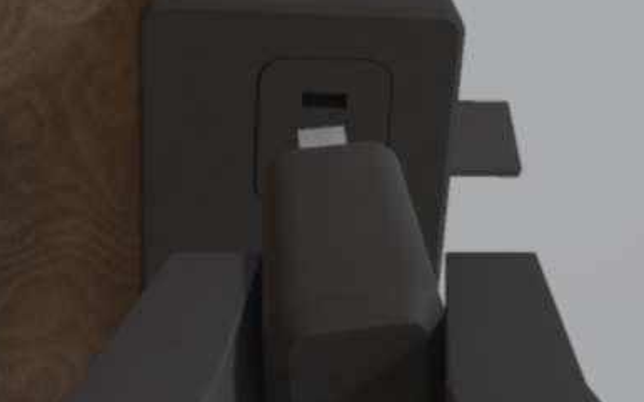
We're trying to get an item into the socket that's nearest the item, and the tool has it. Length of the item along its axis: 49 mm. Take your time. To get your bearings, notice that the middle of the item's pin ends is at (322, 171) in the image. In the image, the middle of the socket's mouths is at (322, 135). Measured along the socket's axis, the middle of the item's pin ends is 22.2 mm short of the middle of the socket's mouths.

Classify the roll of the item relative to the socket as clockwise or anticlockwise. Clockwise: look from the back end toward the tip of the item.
anticlockwise
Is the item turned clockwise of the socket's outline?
No.
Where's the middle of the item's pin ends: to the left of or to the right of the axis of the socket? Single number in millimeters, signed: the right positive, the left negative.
-0.1
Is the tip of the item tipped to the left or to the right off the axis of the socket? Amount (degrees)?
4 degrees left
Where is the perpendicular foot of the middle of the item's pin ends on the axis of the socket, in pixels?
(323, 205)
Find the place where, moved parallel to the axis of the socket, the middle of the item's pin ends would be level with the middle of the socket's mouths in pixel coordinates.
(322, 105)
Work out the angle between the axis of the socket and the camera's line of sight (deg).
27
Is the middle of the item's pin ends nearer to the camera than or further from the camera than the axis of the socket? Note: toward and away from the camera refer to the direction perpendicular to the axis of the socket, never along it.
nearer
